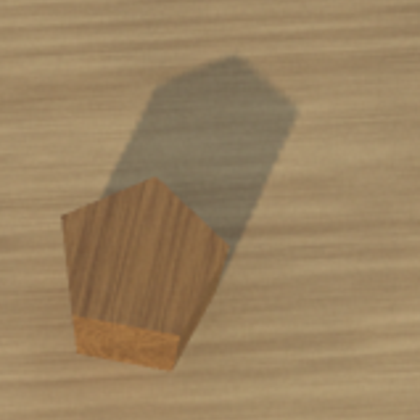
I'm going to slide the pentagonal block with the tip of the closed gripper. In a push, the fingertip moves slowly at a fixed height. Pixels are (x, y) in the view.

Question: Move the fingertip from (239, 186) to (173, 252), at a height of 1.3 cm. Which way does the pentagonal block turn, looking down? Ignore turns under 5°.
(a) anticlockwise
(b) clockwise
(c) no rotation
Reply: c
